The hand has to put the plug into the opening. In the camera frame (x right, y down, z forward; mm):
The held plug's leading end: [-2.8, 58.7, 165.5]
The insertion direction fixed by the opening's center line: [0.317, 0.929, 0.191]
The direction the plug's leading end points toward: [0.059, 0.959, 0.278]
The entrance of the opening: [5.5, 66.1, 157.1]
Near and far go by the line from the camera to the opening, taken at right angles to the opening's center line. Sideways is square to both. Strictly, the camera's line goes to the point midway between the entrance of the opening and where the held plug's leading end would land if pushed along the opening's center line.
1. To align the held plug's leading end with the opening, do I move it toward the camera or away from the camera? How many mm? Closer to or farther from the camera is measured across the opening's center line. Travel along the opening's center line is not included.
Toward, 10.7 mm
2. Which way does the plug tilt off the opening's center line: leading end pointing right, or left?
Left
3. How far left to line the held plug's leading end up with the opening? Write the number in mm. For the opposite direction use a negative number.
-4.2
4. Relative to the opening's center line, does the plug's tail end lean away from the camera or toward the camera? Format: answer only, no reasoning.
Toward
